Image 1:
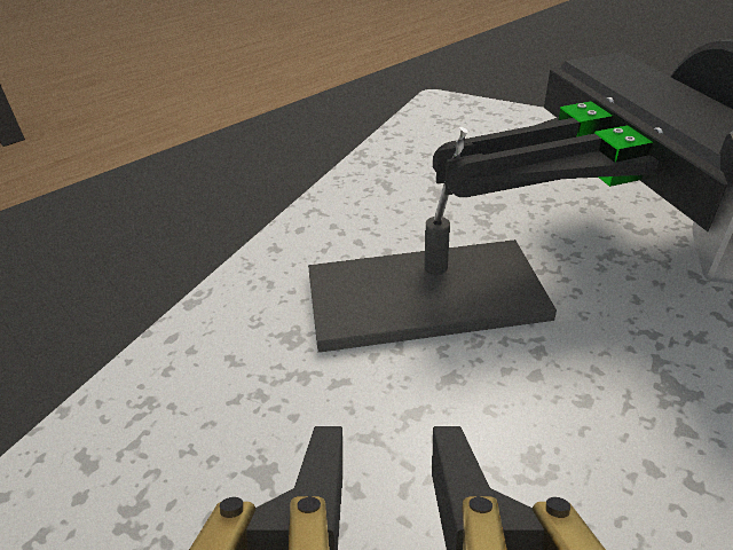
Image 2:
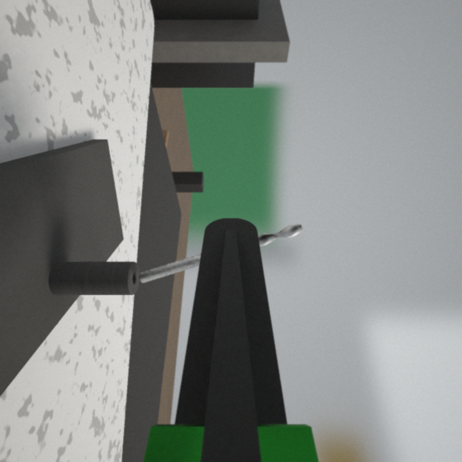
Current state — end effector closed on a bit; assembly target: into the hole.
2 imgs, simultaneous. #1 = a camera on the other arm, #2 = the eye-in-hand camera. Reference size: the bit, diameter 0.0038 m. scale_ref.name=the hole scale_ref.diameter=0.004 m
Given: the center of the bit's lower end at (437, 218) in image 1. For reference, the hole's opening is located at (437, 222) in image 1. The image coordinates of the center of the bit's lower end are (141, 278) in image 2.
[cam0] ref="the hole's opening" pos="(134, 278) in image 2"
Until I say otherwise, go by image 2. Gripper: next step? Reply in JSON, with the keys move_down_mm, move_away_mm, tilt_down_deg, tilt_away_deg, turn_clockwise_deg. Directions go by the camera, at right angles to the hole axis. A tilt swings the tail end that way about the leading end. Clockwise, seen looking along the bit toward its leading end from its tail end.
{"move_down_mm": 0.0, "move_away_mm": 0.0, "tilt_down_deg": 16, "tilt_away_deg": 14, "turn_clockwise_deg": 0}
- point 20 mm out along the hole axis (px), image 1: (439, 186)
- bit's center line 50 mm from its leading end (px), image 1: (459, 145)
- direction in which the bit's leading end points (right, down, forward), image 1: [-0.07, 0.50, 0.86]
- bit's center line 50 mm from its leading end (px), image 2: (275, 236)
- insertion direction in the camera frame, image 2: [-1.00, 0.00, 0.00]
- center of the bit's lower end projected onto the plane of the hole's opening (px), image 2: (134, 278)
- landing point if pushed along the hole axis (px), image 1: (437, 222)
